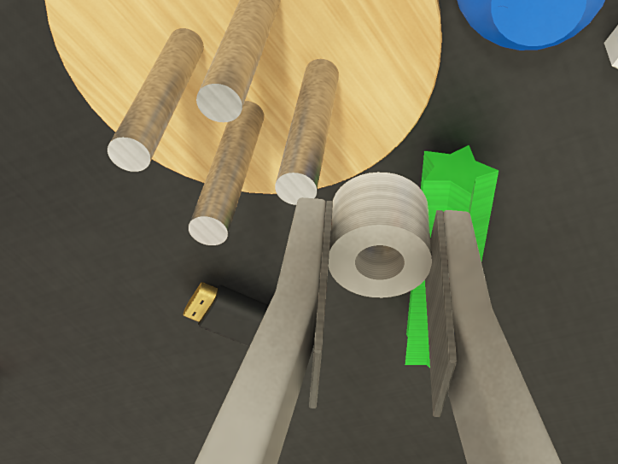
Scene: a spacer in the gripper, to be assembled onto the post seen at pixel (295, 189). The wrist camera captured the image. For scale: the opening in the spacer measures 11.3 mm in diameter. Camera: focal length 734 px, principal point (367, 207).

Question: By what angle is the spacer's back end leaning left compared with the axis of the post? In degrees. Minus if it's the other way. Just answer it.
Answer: -3
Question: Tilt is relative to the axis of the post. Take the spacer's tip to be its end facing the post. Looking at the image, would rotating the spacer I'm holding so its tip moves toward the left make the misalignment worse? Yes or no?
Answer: Yes
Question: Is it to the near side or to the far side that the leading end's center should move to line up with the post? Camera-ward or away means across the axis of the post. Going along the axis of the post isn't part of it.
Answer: far side
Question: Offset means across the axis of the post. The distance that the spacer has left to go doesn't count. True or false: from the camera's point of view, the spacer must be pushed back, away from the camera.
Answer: True
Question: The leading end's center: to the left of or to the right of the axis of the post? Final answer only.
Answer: right
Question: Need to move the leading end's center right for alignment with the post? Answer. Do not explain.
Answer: no
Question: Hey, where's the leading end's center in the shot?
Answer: (379, 209)
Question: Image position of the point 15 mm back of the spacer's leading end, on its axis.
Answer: (379, 252)
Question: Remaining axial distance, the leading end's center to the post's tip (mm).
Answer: 8.6 mm
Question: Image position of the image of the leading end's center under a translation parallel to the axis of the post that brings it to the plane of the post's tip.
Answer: (381, 186)
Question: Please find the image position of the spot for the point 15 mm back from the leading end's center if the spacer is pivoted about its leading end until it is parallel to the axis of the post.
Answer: (376, 252)
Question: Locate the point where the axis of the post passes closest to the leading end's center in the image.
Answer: (290, 211)
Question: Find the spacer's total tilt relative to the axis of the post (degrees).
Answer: 3°
